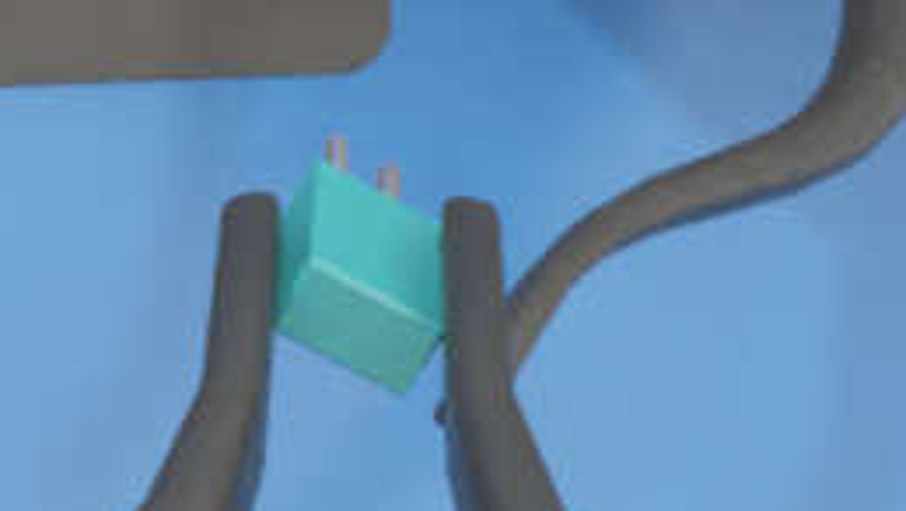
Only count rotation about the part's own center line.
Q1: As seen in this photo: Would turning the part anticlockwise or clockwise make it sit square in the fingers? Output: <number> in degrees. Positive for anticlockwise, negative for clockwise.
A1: 29
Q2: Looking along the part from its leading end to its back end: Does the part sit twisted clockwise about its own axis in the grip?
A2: no
